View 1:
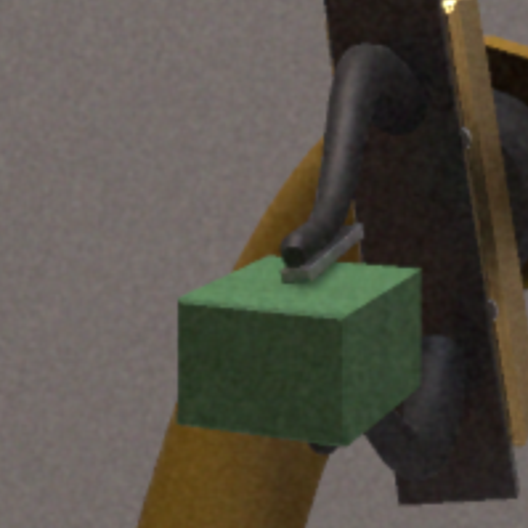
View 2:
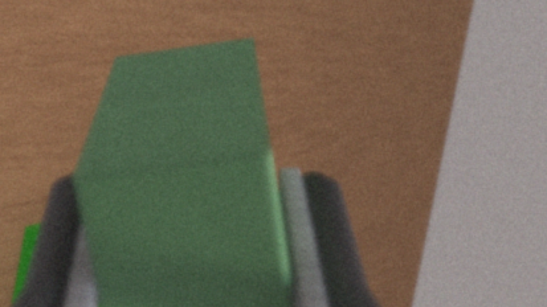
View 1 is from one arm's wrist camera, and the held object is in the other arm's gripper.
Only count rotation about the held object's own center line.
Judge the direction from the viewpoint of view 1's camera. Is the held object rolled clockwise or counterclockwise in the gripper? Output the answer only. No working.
clockwise

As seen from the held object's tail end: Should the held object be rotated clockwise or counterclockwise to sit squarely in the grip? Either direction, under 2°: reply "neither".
clockwise

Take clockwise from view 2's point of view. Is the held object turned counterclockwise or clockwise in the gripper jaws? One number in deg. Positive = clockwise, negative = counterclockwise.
-9

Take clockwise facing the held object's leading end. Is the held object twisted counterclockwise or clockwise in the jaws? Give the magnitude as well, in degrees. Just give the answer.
clockwise, 9°
